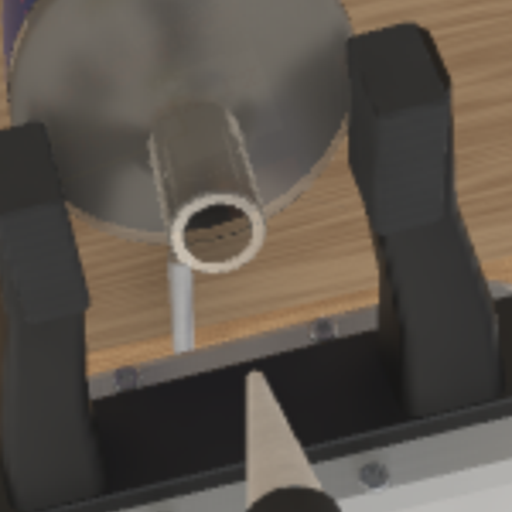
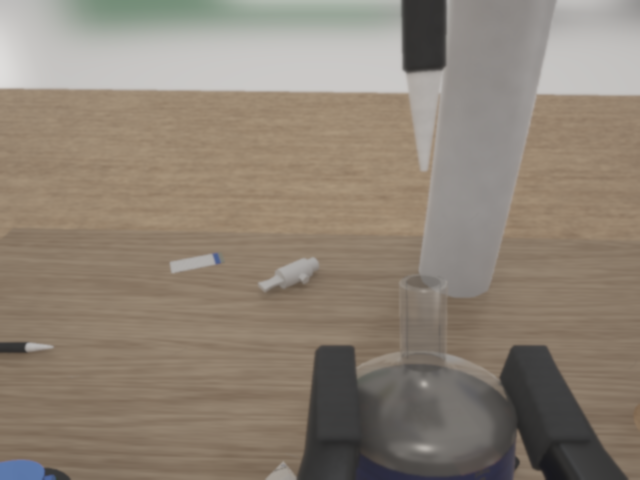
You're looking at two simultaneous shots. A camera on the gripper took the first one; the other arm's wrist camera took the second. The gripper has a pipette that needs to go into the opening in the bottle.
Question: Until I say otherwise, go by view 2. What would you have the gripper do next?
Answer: It's lined up and straight, so guide it straight in.
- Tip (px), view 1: [255, 377]
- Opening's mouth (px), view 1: [217, 234]
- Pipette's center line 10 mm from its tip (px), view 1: [271, 442]
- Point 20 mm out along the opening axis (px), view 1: [244, 340]
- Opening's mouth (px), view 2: [423, 281]
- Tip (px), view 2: [423, 170]
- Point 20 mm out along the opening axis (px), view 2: [423, 197]
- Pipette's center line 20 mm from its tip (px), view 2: [423, 72]
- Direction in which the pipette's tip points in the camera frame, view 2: [0.07, 0.95, 0.30]
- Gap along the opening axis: 26.1 mm
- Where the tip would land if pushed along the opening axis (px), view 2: [423, 281]
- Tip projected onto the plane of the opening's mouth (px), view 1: [219, 234]
